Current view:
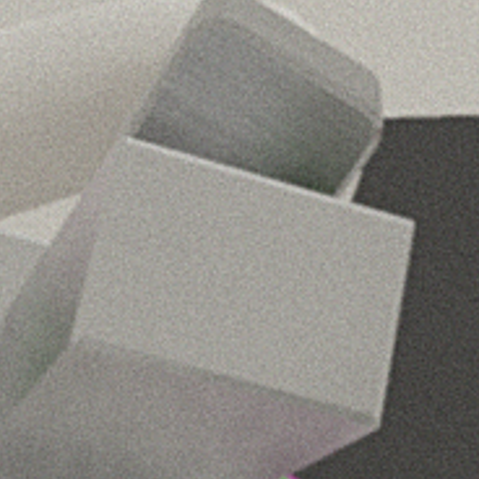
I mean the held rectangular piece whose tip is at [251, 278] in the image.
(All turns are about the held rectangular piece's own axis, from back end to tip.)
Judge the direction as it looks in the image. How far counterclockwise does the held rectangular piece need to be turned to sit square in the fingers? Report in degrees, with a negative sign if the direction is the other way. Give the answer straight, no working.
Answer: -19
